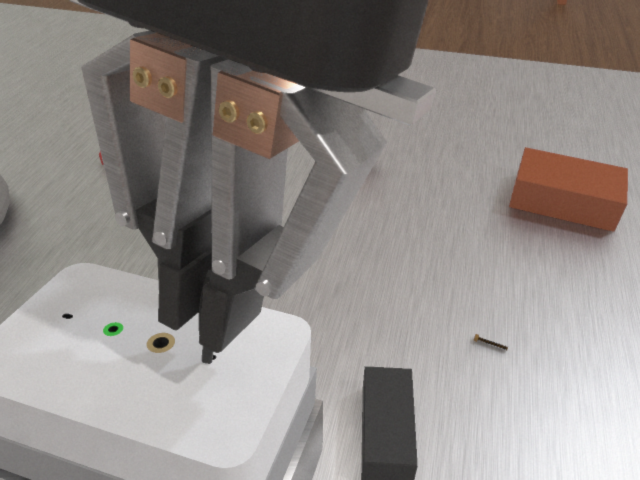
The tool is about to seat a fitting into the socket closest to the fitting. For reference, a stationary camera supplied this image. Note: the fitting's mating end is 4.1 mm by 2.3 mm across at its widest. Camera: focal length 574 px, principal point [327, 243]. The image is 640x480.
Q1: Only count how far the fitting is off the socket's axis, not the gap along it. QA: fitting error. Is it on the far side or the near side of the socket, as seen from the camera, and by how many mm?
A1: Near side, 3.1 mm
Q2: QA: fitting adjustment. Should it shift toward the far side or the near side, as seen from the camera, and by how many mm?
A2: Far side, 3.1 mm
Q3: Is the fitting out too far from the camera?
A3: No
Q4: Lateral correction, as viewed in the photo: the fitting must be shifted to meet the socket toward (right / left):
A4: Right
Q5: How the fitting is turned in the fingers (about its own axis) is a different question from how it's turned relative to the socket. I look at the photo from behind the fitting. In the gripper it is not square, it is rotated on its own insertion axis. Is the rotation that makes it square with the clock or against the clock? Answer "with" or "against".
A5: with
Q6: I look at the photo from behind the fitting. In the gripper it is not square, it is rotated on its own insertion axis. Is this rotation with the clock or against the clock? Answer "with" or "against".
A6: against
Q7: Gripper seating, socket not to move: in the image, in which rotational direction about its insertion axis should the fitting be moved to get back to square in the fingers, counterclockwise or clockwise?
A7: Clockwise
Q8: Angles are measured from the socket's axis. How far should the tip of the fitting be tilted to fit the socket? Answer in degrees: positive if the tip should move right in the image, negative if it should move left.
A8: +8°
